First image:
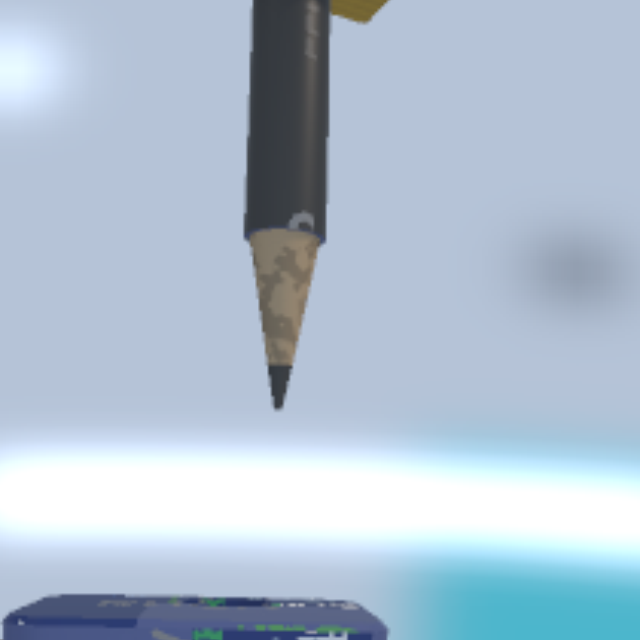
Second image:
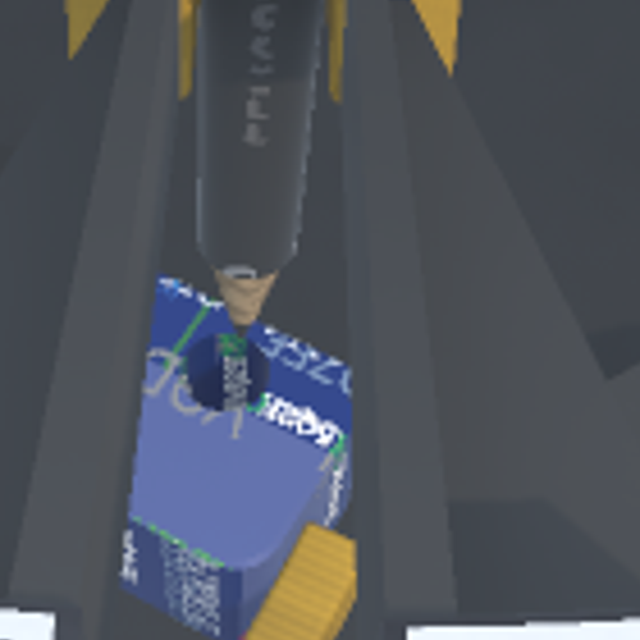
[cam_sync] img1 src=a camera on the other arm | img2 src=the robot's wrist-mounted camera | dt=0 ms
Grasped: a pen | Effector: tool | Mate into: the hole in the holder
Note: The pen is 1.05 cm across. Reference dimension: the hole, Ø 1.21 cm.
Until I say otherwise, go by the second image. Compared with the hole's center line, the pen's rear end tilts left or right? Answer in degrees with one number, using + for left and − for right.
-1

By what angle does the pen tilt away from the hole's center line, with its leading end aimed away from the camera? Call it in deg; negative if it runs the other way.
1

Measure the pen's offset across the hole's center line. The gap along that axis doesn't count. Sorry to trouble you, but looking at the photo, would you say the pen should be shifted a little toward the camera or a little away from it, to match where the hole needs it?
away

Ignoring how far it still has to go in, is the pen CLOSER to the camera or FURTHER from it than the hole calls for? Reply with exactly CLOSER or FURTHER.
CLOSER
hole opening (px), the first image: (227, 602)
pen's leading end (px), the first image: (277, 409)
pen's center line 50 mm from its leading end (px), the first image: (290, 52)
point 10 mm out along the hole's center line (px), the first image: (229, 527)
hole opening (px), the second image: (224, 371)
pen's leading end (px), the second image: (241, 335)
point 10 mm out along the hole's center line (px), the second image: (224, 336)
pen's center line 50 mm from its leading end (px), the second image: (257, 78)
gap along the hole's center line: 25.2 mm
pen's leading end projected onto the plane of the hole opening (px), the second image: (240, 425)
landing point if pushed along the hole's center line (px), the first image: (273, 607)

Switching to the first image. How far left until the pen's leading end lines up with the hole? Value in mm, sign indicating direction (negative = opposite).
6.0

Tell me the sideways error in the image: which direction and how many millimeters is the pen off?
Right, 6.0 mm
